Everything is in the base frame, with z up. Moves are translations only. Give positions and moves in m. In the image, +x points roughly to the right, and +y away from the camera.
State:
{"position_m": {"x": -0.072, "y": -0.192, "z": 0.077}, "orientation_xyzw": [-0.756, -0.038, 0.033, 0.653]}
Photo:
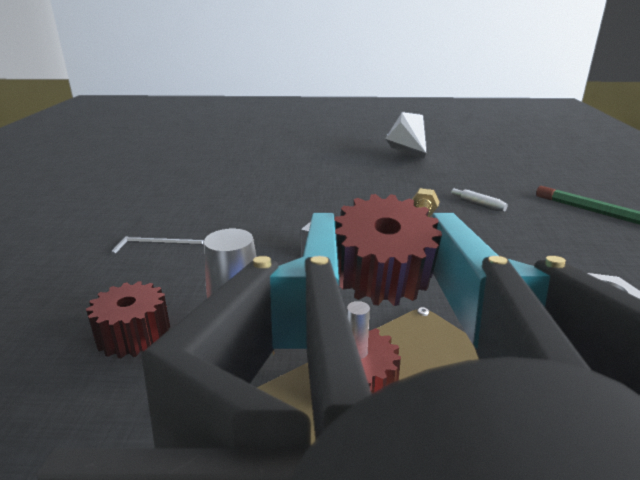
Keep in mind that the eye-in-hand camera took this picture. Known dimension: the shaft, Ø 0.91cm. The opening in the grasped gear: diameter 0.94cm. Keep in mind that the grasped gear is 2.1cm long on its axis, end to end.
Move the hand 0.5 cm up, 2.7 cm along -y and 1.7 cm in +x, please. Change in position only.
{"x": 0.017, "y": -0.027, "z": 0.005}

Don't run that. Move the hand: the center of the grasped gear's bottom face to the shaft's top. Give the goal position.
{"x": -0.080, "y": -0.189, "z": 0.056}
